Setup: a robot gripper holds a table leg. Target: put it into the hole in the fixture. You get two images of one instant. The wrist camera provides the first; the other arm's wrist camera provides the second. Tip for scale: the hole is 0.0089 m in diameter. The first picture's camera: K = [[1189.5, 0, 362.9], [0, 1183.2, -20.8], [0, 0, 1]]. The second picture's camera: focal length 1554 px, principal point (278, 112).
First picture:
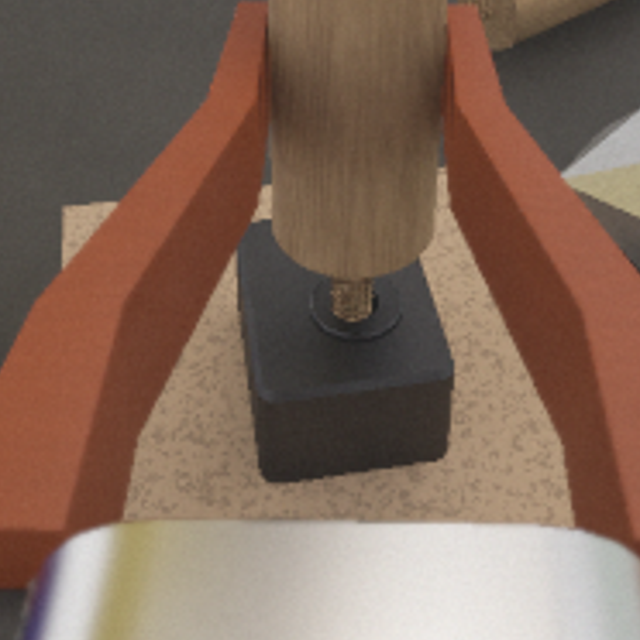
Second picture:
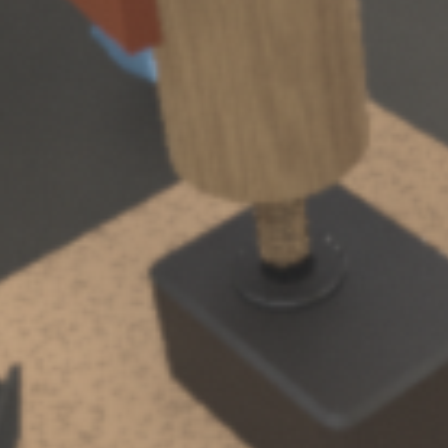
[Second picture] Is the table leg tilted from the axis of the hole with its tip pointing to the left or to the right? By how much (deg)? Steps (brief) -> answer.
Tip at (284, 248)
30 mm back along its center line: (263, 94)
If it were straight, that would be at (264, 94)
The difference has a component of 0.6 px to the left
At about 6.9 px/mm, that's 0.6 / 6.9 = 0.1 mm
Its tail end leans asin(0.1 / 30) = 0° that way
Final answer: 0°
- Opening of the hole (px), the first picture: (356, 301)
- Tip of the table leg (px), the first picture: (351, 307)
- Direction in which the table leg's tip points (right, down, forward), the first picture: [-0.02, 0.87, 0.49]
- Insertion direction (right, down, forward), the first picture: [-0.02, 0.87, 0.49]
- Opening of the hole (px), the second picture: (287, 264)
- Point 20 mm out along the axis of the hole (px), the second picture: (274, 164)
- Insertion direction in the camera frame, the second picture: [0.10, 0.81, 0.58]
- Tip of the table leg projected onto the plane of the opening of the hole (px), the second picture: (285, 253)
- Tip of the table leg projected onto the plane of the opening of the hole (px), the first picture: (351, 310)

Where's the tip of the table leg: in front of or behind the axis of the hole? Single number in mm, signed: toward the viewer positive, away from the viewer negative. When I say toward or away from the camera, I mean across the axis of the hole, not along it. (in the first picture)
2.5

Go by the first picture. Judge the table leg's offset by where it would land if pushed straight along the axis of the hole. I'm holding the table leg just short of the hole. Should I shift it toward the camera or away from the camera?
I should shift it away from the camera.
